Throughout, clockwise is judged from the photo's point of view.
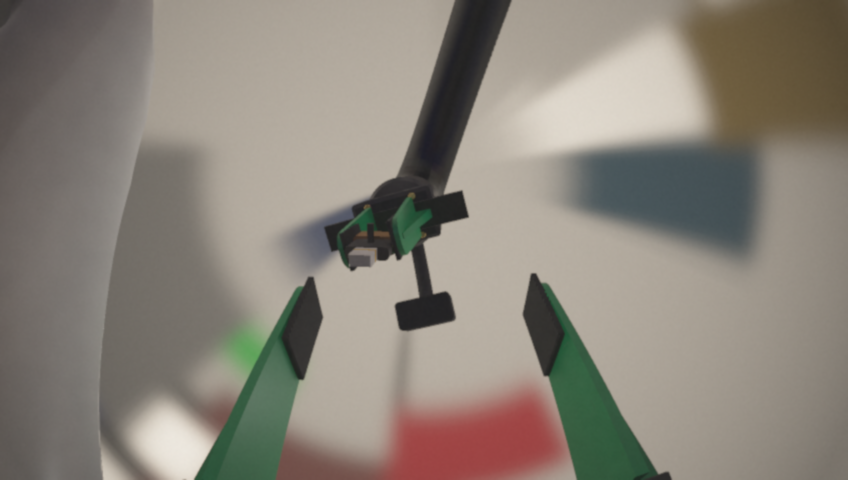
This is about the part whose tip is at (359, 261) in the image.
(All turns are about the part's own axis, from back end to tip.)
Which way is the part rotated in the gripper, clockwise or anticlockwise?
Clockwise

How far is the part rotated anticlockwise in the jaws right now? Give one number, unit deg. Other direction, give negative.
-15.3
